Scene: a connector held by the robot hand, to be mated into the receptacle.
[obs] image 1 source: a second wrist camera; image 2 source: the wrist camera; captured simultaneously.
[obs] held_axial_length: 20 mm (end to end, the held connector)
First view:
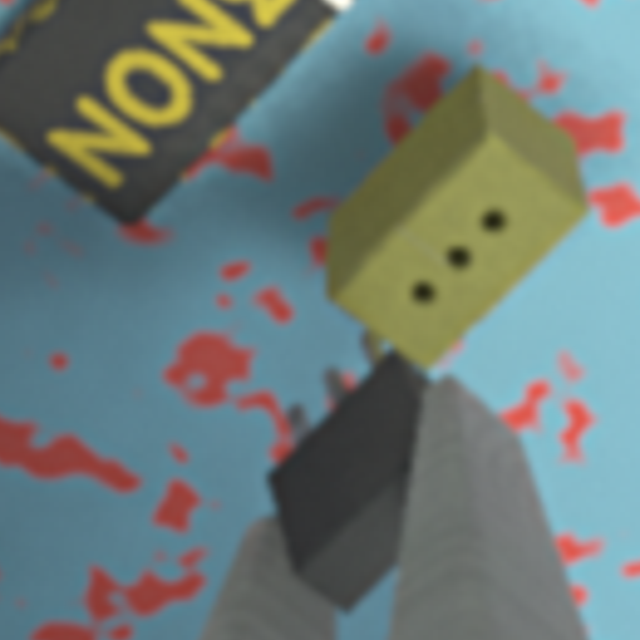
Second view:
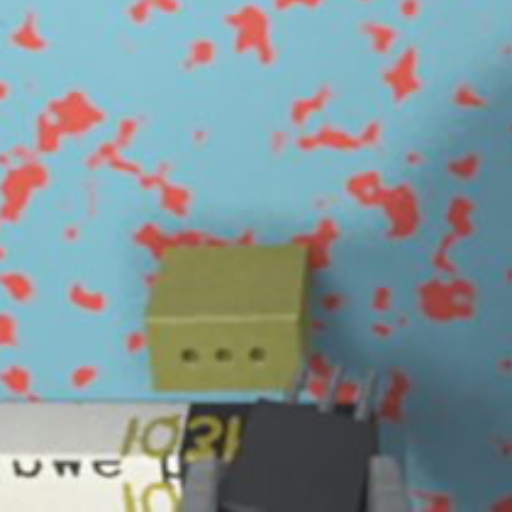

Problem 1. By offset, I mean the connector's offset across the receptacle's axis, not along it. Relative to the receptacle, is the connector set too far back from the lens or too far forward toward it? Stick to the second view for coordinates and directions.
Too far forward toward the lens, 1.3 mm.
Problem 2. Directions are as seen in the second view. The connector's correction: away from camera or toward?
Away from the camera.
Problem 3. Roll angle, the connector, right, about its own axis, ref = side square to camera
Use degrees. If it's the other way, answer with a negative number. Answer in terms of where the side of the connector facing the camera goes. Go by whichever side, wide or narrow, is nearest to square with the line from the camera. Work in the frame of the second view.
-15
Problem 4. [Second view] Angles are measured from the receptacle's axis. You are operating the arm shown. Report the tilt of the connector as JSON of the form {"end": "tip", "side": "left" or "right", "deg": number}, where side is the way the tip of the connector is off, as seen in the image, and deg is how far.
{"end": "tip", "side": "right", "deg": 12}
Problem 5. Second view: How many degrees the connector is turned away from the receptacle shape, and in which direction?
5° clockwise
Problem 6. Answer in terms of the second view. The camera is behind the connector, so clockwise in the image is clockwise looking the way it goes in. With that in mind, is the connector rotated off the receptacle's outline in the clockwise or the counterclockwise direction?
It's rotated off in the clockwise direction.
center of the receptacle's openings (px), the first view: (457, 258)
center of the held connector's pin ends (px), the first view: (331, 375)
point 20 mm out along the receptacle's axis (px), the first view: (474, 430)
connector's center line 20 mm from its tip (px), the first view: (390, 524)
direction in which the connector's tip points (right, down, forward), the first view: [-0.24, -0.30, 0.92]
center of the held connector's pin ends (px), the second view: (338, 370)
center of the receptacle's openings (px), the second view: (223, 357)
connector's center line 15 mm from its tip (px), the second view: (297, 490)
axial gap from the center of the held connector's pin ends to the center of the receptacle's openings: 1.0 mm
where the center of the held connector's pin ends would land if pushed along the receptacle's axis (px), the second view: (338, 362)
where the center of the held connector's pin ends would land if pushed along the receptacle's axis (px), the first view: (332, 367)
